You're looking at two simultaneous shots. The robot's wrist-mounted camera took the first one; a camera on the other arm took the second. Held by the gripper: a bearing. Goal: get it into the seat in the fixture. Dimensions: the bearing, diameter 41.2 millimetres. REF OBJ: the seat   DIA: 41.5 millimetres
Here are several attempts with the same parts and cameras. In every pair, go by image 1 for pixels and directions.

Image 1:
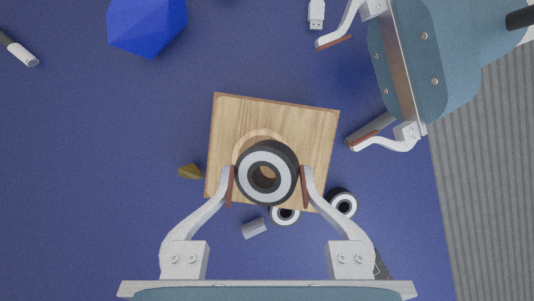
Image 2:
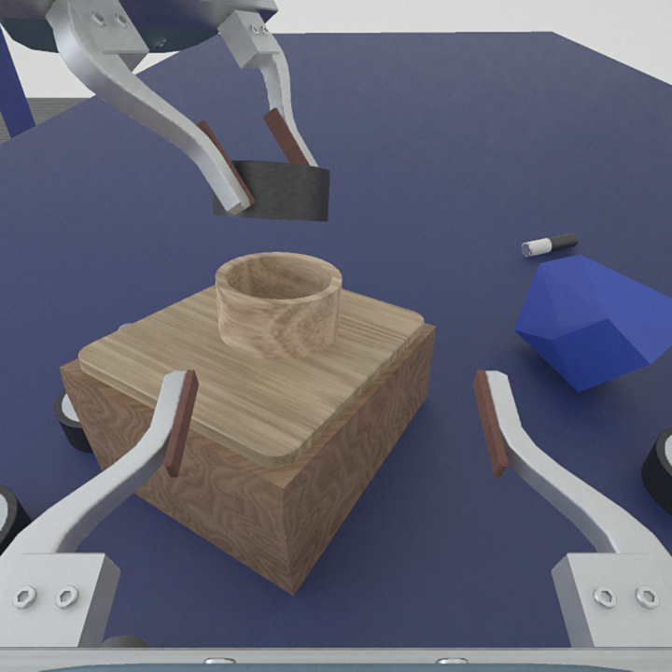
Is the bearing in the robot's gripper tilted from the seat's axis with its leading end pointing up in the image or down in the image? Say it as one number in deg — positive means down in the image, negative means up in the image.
-7
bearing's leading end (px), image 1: [270, 167]

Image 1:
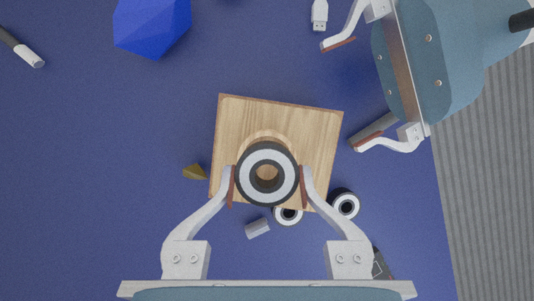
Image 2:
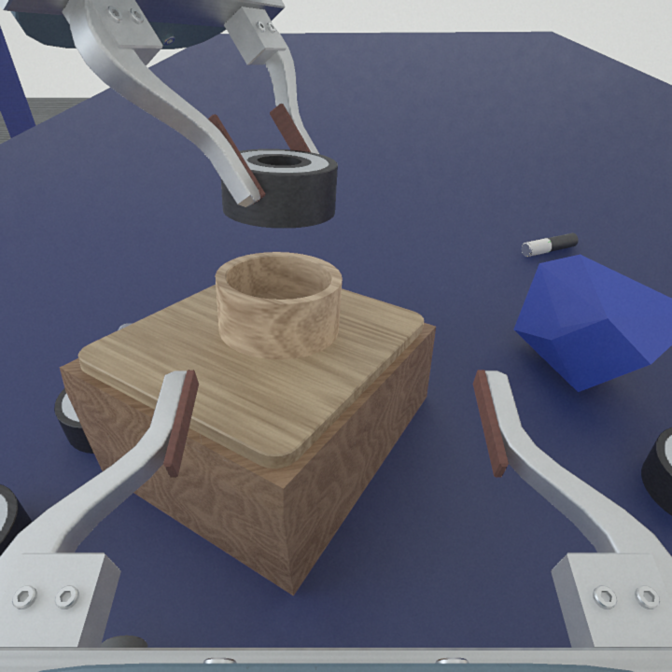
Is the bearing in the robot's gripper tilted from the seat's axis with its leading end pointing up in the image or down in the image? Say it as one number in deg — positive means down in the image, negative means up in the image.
0
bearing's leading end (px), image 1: [266, 169]

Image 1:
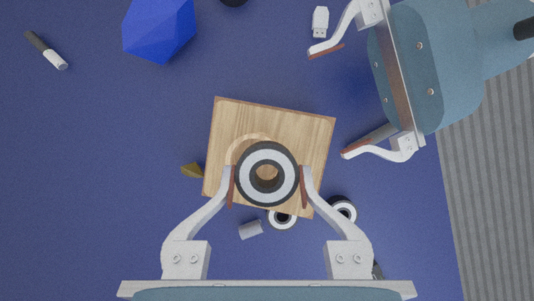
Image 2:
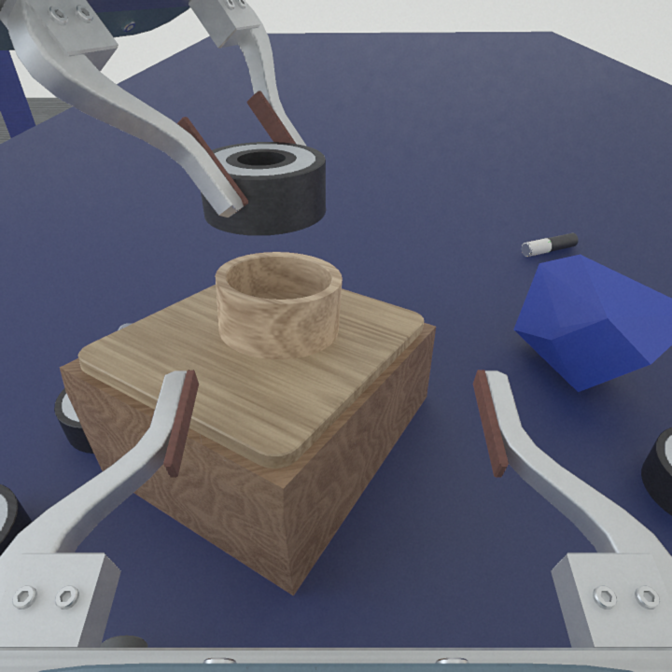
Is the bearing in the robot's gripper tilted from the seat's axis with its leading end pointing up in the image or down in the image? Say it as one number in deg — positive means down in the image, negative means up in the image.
-1
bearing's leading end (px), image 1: [266, 169]

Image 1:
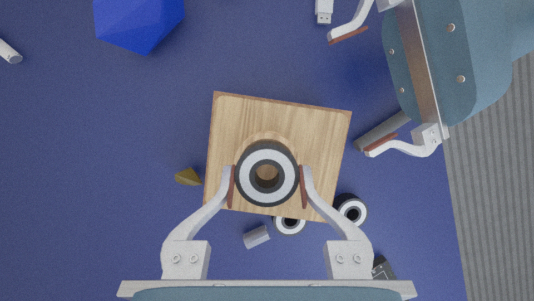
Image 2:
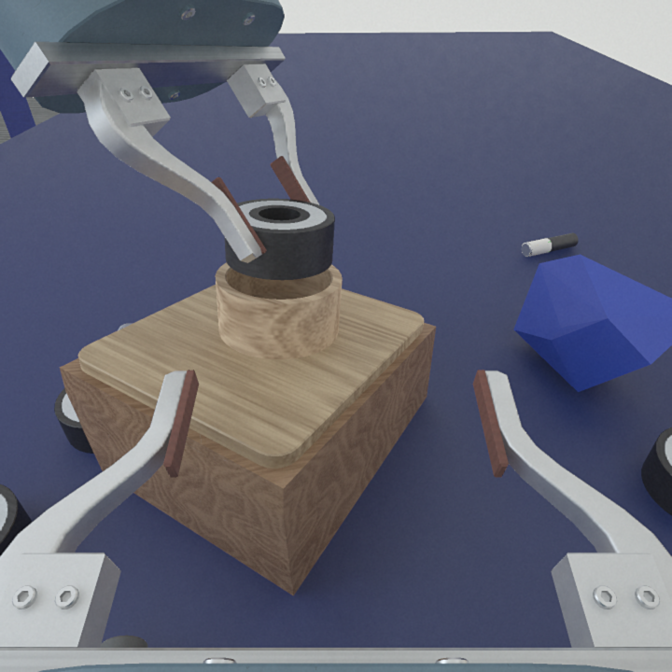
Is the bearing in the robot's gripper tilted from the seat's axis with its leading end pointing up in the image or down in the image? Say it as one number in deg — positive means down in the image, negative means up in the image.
0
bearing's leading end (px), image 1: [266, 169]

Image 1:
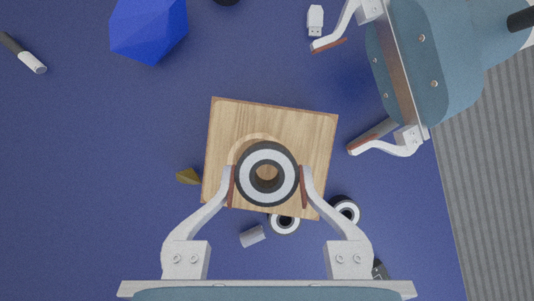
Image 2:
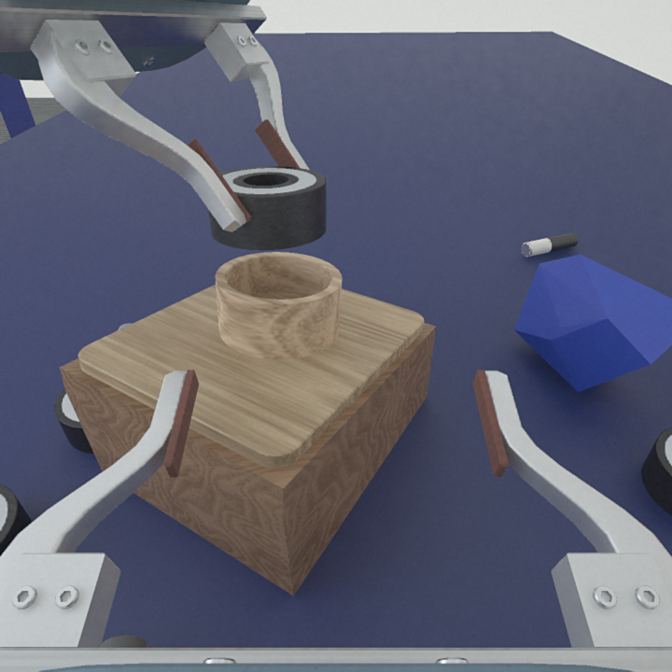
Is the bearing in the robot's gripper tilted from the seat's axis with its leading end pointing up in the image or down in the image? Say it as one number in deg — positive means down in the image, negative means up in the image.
-3
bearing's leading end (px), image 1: [266, 169]
